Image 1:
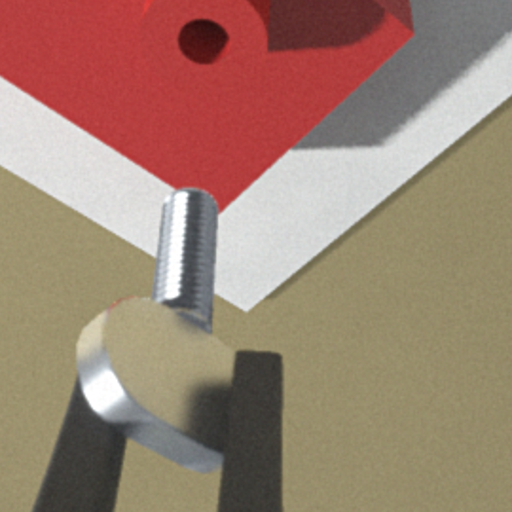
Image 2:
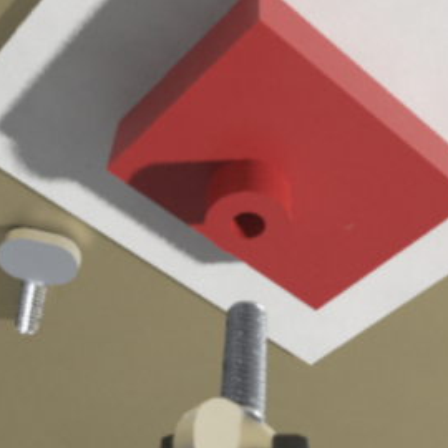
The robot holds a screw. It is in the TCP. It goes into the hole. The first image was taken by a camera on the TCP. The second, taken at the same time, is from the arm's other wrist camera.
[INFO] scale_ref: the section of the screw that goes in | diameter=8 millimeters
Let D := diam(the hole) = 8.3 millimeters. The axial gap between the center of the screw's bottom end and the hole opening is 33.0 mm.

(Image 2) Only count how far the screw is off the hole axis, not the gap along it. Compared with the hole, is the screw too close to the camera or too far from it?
Too close
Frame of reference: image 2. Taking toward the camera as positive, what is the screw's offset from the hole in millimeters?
6.6 mm
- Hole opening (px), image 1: [203, 42]
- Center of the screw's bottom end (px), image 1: [190, 207]
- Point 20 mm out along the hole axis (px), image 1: [193, 115]
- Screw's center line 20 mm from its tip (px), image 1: [181, 309]
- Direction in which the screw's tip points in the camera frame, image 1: [-0.04, -0.71, 0.70]
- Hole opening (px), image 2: [248, 225]
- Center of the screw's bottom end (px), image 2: [246, 313]
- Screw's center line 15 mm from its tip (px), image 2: [243, 377]
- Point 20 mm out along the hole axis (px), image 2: [247, 288]
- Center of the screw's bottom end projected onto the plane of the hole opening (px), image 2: [248, 203]
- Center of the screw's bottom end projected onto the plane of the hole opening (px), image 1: [207, 77]
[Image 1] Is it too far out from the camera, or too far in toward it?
Too far out from the camera, 6.5 mm.
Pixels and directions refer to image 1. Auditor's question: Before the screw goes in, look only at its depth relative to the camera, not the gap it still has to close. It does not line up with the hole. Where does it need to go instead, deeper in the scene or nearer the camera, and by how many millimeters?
Nearer the camera, 6.5 mm
